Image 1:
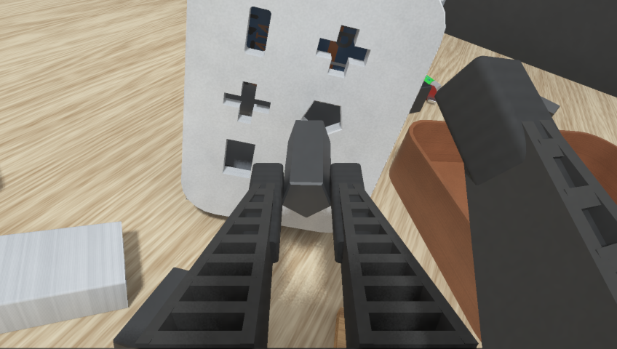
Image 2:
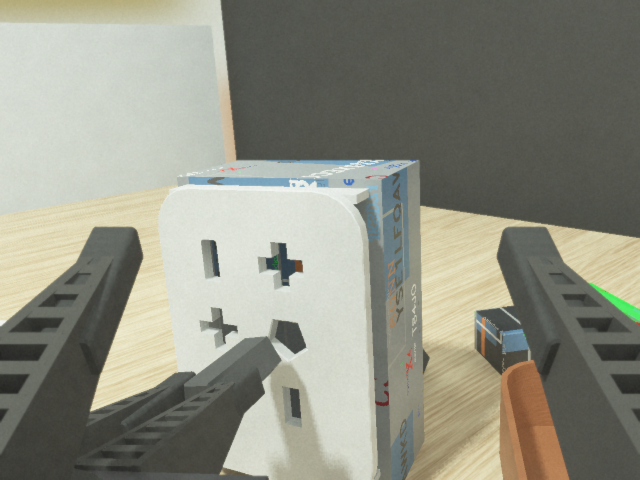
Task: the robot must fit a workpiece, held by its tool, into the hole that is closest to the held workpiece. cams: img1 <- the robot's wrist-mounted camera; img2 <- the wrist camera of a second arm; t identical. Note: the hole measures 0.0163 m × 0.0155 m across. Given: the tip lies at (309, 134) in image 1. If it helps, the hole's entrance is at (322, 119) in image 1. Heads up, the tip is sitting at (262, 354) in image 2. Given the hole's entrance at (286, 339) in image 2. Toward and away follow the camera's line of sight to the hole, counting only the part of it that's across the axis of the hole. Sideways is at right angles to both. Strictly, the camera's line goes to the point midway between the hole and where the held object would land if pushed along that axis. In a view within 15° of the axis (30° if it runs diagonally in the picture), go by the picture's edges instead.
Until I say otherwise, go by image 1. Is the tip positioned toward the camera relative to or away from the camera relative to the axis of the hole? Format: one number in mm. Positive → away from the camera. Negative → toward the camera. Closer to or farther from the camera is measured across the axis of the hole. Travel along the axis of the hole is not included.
1
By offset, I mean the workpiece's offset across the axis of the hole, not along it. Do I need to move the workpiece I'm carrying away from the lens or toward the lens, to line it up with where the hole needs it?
I need to move it toward the lens.
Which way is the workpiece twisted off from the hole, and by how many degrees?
Counterclockwise, 13°
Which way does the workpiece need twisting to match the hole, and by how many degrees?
Clockwise, 13°
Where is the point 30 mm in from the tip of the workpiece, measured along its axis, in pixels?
(306, 189)
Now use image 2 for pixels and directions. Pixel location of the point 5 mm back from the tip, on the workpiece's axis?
(254, 360)
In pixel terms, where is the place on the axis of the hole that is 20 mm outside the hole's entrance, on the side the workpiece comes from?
(257, 364)
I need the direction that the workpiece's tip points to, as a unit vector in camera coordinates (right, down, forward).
[0.44, -0.27, 0.86]
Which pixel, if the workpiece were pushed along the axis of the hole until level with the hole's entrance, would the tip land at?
(275, 343)
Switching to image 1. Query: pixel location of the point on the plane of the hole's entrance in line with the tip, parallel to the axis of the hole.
(309, 121)
